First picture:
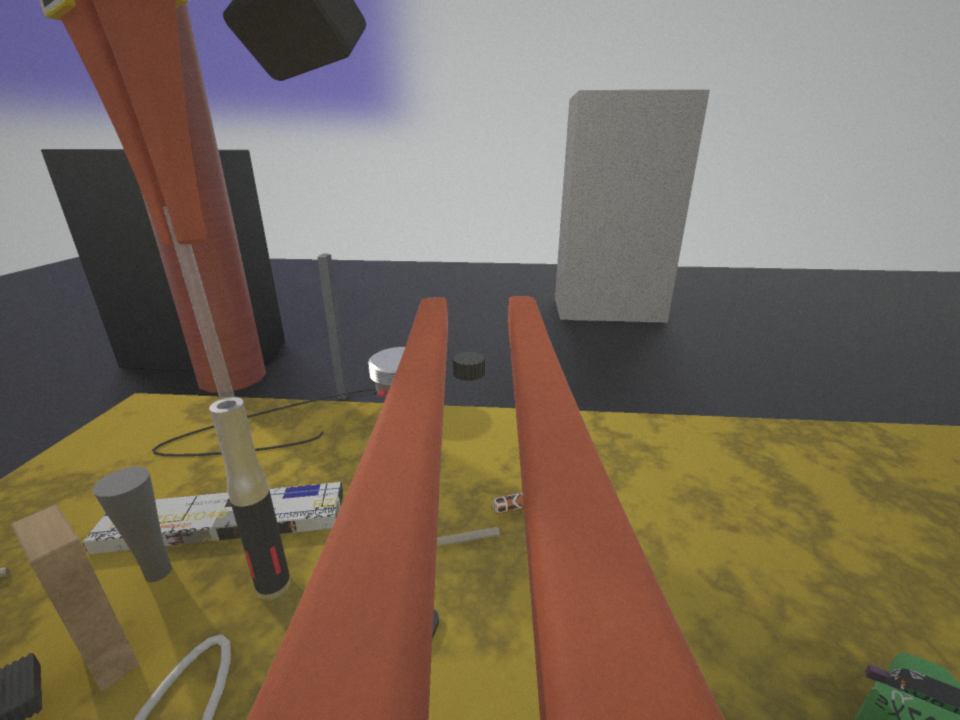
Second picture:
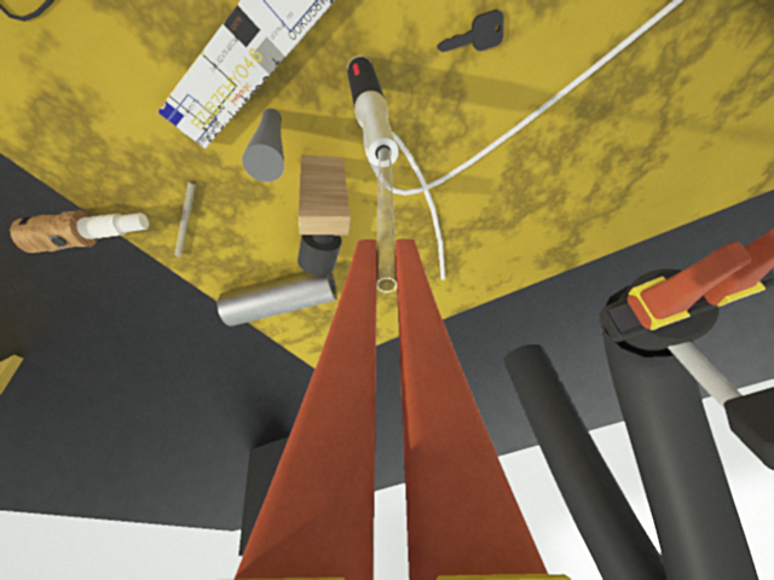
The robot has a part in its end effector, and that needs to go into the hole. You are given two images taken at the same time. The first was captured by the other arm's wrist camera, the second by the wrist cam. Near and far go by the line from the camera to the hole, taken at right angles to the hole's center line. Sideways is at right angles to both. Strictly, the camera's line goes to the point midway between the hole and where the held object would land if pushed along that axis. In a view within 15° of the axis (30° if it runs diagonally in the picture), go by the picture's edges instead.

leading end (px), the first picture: [227, 397]
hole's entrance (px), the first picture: [226, 404]
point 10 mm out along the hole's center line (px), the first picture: [221, 385]
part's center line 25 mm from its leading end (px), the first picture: [212, 345]
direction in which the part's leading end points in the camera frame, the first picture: [0.09, 0.94, 0.32]
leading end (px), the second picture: [384, 154]
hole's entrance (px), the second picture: [383, 153]
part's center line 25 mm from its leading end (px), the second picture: [385, 182]
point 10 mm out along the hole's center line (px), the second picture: [386, 164]
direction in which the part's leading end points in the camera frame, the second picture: [-0.01, -0.71, 0.70]
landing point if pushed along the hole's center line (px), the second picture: [383, 150]
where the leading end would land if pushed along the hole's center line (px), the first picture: [228, 403]
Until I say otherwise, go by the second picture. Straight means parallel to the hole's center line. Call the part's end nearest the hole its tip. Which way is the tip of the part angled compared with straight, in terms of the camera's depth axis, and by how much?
Away from the camera, 4°
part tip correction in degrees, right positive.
-7
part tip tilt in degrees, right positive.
7
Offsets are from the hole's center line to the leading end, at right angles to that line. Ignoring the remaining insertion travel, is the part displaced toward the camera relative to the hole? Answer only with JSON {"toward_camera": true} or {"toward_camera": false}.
{"toward_camera": true}
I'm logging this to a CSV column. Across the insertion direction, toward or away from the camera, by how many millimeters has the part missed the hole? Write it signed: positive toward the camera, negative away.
1.0
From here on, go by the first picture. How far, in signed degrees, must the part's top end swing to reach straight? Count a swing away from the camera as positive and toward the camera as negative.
-8°
